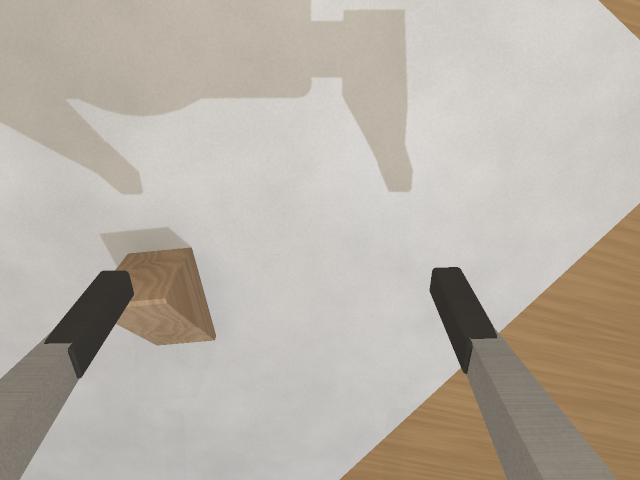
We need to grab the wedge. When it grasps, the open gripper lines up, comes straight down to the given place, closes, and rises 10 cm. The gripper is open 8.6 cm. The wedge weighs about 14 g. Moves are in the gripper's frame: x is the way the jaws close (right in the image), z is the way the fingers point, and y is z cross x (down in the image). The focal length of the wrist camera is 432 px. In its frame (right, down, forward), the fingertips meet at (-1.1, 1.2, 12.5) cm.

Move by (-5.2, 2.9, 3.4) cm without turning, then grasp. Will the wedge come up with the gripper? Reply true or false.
true

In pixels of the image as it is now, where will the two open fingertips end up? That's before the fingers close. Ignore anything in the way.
(45, 297) and (266, 295)

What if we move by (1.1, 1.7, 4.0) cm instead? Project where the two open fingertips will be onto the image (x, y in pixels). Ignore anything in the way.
(209, 262) and (429, 259)
